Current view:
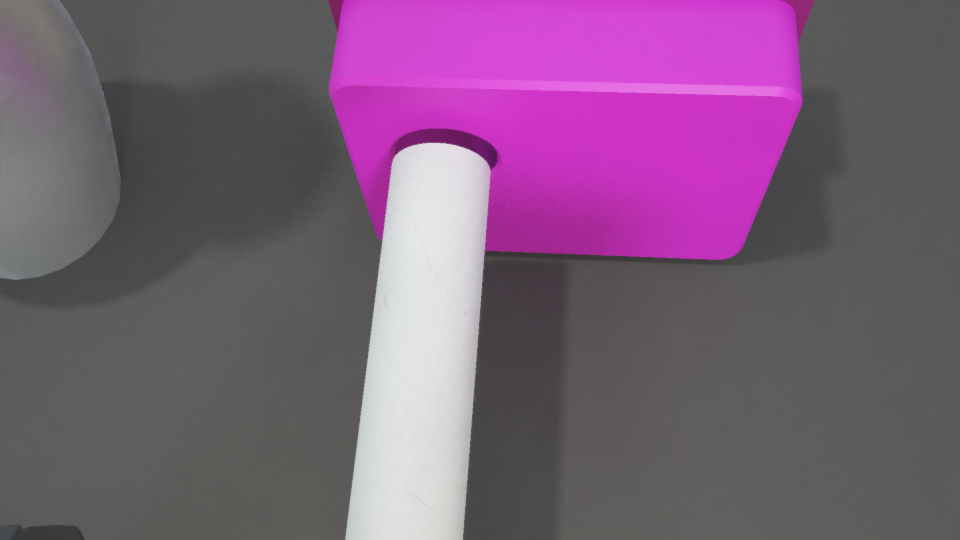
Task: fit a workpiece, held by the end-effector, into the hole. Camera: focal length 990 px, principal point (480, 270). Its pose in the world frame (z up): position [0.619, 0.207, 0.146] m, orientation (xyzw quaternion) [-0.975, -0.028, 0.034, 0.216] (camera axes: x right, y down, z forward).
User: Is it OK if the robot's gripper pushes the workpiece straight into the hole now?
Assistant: No. Shift the workpiece 2.7 mm farther from the camera. Then slide it straight in.
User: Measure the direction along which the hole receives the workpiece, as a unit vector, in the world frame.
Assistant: [0.00, 1.00, 0.00]
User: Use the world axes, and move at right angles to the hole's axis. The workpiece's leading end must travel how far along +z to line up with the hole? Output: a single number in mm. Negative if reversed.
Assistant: -2.7
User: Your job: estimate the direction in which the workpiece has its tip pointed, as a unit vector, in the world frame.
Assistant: [0.00, 1.00, 0.00]
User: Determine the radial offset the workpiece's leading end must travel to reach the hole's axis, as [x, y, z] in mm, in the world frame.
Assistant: [0.1, 0.0, -2.7]
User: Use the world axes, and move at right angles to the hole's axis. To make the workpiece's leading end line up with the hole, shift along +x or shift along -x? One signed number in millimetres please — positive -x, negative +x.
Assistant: -0.1
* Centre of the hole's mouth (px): (445, 159)
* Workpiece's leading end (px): (441, 169)
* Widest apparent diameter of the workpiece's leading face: 99 px
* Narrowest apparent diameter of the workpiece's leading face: 50 px
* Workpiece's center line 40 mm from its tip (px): (411, 467)
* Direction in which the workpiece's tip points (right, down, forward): [0.07, -0.91, 0.42]
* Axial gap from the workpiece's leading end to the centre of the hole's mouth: 3.3 mm
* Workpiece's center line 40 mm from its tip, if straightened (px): (411, 467)
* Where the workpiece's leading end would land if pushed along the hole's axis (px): (443, 148)
